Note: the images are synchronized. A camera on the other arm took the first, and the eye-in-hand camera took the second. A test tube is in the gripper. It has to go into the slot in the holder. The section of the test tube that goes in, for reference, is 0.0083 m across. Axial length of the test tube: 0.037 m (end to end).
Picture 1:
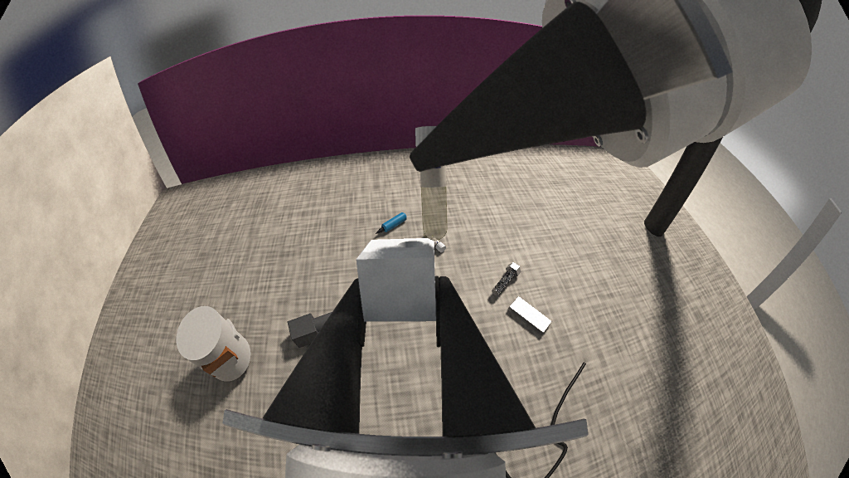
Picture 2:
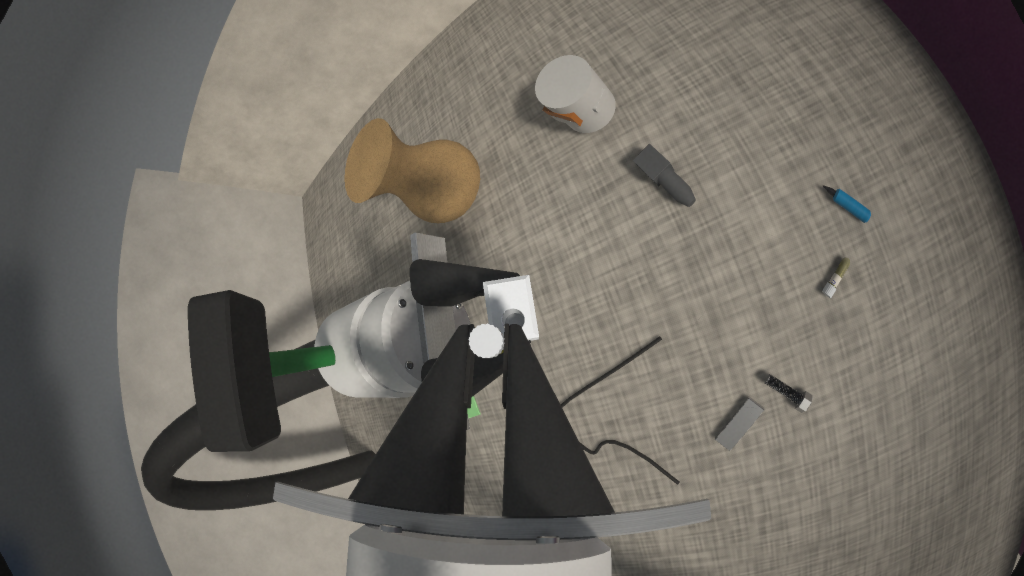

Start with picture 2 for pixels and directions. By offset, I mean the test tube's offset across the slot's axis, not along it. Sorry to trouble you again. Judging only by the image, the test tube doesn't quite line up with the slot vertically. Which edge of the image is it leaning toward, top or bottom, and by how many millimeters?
Bottom, 10 mm
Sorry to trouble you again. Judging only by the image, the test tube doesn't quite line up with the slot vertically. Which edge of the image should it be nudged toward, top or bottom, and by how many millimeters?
Top, 10 mm
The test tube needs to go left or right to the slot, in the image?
Right
